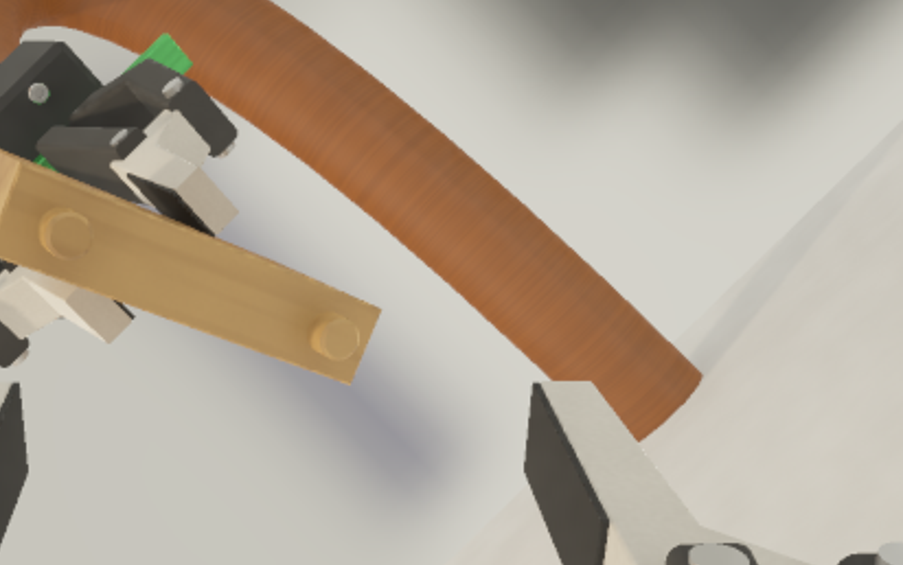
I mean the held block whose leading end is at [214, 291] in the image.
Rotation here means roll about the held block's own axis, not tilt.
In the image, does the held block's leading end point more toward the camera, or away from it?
Toward

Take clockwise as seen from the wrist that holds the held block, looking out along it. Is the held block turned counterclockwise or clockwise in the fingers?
Clockwise

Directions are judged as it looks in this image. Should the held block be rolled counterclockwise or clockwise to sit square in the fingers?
Clockwise
